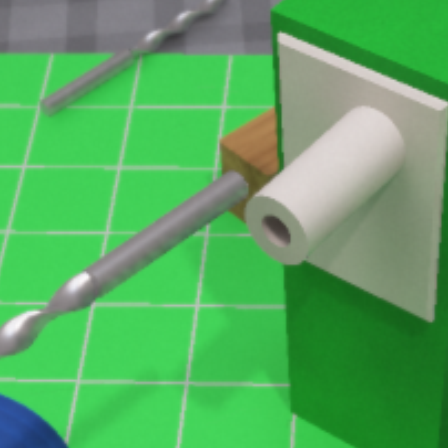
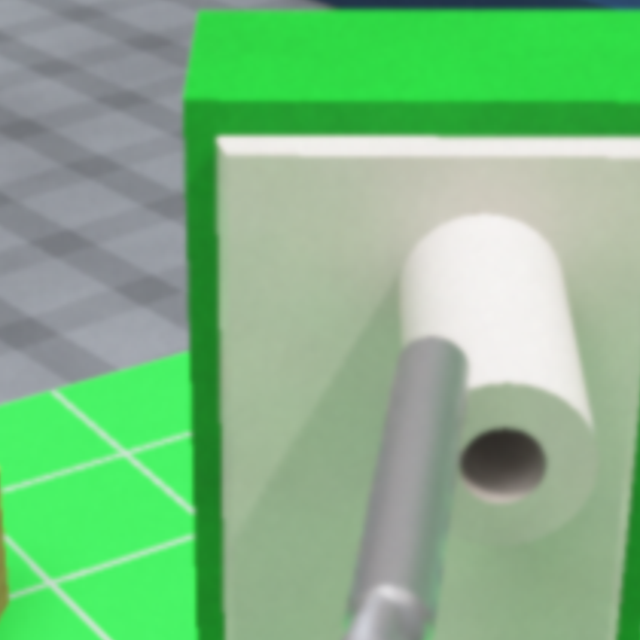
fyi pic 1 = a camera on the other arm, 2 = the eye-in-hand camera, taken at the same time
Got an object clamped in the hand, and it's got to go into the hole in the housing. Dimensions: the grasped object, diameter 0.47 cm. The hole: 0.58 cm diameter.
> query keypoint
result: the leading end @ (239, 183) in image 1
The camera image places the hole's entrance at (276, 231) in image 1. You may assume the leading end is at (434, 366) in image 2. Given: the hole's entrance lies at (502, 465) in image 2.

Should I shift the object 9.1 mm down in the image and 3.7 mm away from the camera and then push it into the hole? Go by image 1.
No. Swing the object's rear end 6° down in the image and 3° toward the camera, pivoting on its leading end. Then make that move, and guide it straight in.
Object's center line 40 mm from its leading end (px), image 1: (38, 320)
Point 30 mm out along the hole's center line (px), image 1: (152, 344)
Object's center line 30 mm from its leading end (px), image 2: (388, 626)
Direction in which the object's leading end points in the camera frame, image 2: [0.16, -0.51, 0.84]
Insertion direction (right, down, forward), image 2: [0.04, -0.53, 0.85]
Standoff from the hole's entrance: 2.3 mm
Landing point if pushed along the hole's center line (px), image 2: (432, 349)
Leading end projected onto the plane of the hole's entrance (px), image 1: (248, 175)

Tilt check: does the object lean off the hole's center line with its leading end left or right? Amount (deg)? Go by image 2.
Right, 6°

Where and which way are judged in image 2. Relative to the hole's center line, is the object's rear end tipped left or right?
Left

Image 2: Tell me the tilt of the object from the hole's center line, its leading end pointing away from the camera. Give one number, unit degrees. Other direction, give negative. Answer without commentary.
2

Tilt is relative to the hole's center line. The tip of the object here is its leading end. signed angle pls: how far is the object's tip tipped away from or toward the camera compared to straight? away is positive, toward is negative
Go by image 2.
+2°
